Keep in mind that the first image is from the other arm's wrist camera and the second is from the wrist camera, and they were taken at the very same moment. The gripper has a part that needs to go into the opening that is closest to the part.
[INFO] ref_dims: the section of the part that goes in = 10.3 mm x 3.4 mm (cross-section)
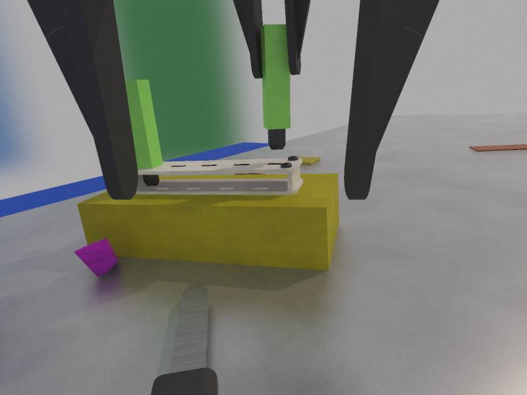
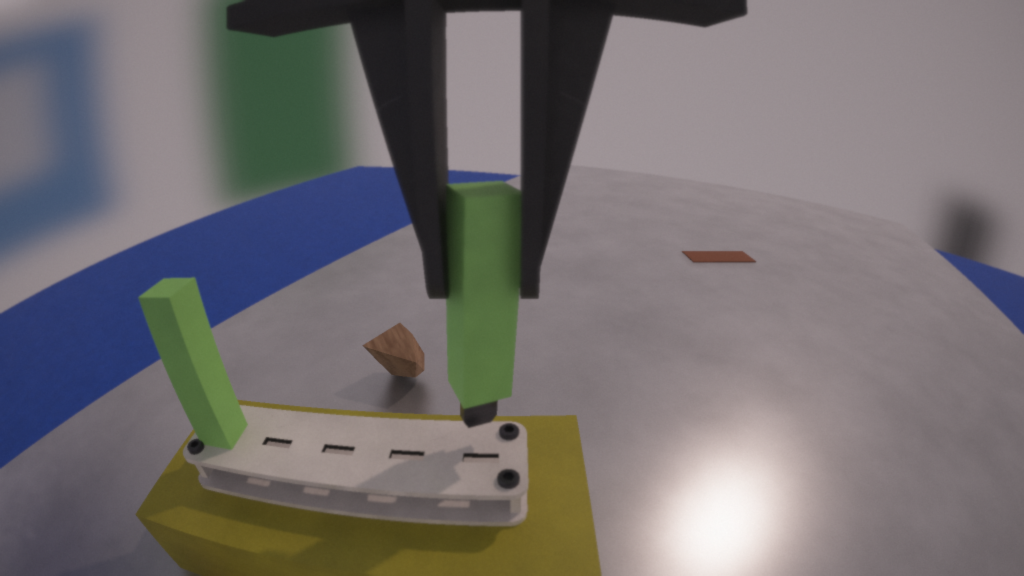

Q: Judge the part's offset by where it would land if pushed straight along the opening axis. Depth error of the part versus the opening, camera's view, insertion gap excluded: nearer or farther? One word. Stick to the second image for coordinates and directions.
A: farther
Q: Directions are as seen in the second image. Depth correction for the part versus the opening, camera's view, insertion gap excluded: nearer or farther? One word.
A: nearer
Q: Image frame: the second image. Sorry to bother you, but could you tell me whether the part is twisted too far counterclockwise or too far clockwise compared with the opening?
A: Counterclockwise
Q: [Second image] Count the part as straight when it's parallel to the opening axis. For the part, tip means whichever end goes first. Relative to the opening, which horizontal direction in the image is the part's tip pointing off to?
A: Left
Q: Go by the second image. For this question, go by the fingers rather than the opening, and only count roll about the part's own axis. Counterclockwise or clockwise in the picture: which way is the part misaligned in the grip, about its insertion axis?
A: counterclockwise
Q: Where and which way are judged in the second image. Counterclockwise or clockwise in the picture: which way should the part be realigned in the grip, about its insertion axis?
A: clockwise
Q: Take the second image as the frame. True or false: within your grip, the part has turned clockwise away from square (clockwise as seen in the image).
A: False
